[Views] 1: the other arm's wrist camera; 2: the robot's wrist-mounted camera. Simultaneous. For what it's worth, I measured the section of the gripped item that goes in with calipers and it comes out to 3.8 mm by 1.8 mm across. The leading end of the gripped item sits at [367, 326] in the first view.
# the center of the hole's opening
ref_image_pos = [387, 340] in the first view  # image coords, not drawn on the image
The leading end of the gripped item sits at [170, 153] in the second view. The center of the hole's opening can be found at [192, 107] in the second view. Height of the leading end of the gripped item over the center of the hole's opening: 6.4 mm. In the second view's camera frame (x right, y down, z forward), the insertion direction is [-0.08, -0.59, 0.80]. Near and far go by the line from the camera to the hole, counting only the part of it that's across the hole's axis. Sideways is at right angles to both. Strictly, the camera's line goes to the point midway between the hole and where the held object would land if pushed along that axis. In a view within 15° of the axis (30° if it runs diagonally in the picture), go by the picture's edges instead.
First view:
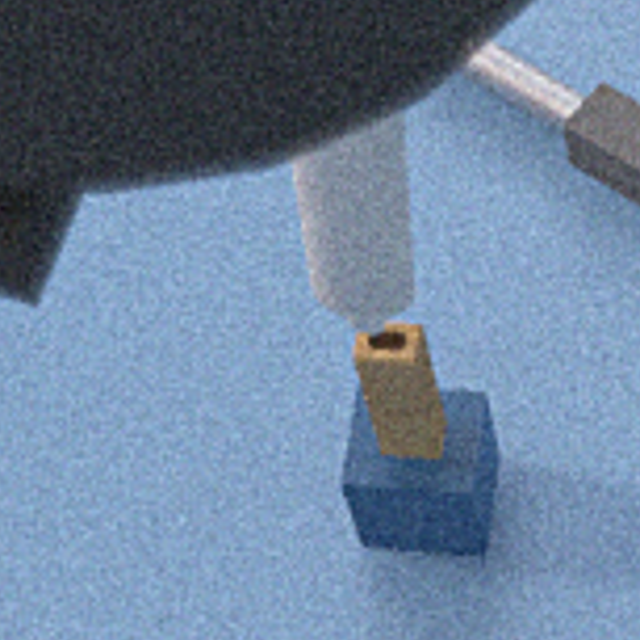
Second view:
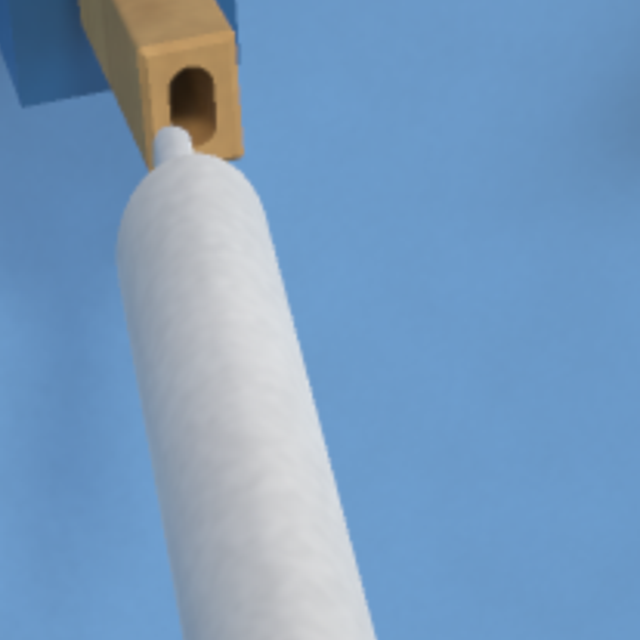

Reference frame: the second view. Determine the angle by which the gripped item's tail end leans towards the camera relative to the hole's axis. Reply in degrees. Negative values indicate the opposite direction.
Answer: -5

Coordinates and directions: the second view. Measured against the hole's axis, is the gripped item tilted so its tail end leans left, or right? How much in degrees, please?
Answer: 7 degrees left

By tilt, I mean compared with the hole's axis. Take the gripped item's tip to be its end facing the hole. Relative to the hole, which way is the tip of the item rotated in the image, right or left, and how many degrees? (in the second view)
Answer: Right, 7 degrees

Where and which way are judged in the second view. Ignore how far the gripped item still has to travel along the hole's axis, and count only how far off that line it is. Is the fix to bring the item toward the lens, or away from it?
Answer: Away from the lens, 1.5 mm.
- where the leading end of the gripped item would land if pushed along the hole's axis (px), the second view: [145, 101]

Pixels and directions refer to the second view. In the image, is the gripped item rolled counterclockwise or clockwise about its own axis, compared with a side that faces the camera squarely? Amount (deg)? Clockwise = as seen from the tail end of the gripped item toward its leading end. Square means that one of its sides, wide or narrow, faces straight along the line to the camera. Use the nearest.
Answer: 9 degrees clockwise
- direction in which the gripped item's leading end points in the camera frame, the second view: [-0.02, -0.69, 0.72]
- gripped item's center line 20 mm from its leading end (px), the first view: [357, 233]
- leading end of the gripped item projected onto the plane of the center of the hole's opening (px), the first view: [376, 359]

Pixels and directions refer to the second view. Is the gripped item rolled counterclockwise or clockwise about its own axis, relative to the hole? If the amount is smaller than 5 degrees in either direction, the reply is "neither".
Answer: neither
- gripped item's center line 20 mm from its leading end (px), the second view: [224, 400]
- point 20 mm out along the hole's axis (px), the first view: [358, 233]
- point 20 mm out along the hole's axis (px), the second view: [283, 284]

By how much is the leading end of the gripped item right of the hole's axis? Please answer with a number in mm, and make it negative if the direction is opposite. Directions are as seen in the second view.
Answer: -1.9

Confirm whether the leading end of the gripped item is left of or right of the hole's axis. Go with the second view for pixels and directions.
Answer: left

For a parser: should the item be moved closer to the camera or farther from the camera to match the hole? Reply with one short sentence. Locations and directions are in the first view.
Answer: It should be moved farther from the camera.

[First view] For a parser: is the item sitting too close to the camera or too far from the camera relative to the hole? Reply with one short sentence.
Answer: It is too close to the camera.
